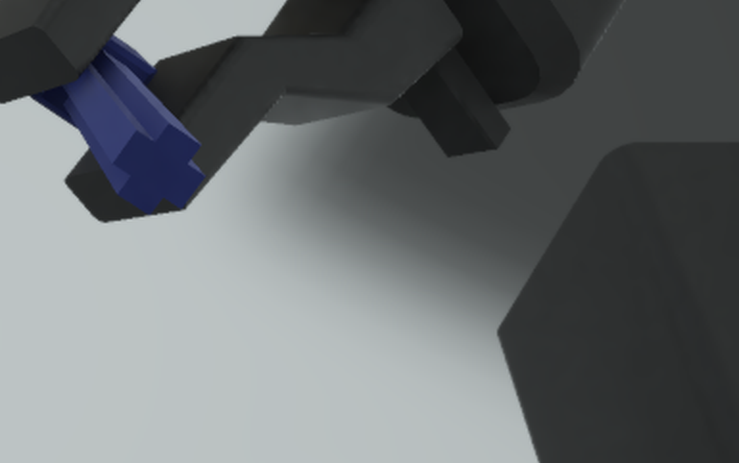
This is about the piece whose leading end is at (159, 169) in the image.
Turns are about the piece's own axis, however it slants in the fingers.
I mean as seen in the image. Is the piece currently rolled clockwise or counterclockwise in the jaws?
Counterclockwise

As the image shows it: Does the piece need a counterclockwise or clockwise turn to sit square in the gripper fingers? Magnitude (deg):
Clockwise, 16 deg

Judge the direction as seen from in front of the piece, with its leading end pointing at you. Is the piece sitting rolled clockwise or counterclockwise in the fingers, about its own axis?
Counterclockwise

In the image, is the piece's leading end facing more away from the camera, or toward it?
Toward

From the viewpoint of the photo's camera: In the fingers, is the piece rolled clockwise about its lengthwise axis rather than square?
No
